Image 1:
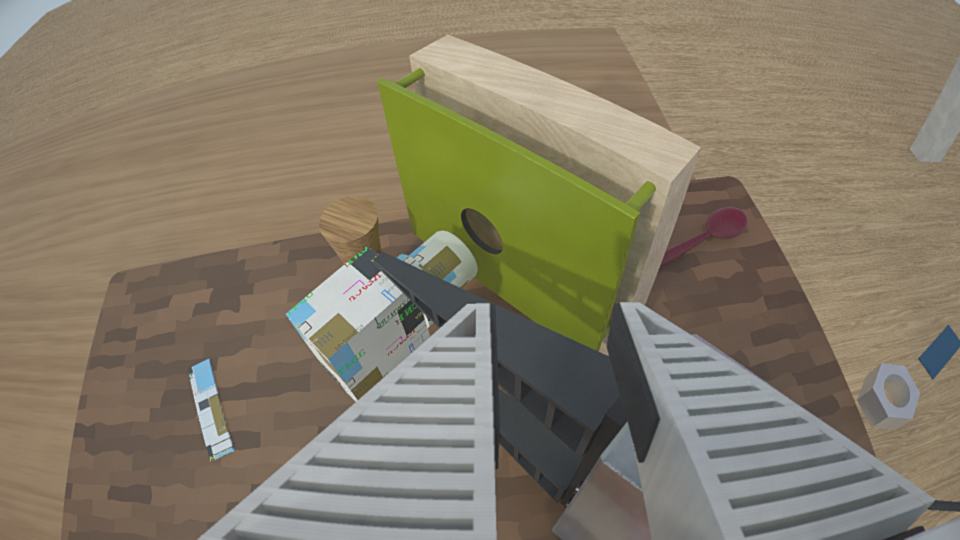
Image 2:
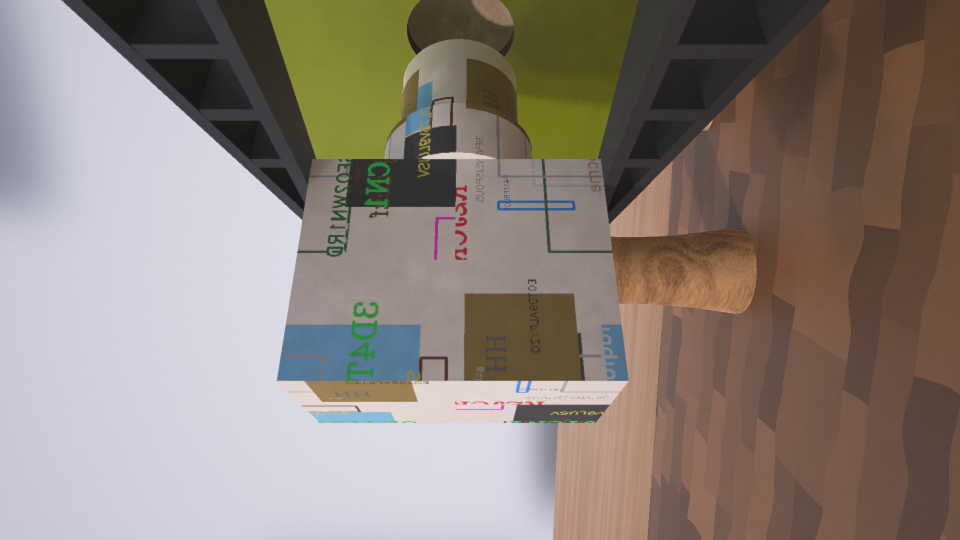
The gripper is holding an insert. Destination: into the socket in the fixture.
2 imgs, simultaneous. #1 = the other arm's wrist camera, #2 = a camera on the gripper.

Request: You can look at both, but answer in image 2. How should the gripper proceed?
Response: It's lined up and straight, so push it straight in.
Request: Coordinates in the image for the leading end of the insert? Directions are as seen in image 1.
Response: [457, 253]
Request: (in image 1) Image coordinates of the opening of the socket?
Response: [481, 231]
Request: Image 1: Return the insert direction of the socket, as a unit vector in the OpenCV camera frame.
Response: [0.67, -0.62, 0.40]
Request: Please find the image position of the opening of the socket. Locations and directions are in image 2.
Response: [460, 33]
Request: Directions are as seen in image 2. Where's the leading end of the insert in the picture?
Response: [460, 82]
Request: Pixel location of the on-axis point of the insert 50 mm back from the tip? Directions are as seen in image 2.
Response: [457, 260]
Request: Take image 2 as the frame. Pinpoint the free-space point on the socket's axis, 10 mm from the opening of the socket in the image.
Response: [460, 61]
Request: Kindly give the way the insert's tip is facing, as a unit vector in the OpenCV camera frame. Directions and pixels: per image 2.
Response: [0.00, -0.89, 0.46]
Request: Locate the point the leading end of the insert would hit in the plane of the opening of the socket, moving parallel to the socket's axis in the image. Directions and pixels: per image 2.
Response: [460, 33]
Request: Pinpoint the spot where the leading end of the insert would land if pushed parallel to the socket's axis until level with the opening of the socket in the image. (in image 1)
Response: [481, 231]
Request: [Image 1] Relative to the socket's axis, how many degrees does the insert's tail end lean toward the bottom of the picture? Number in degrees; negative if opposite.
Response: 0
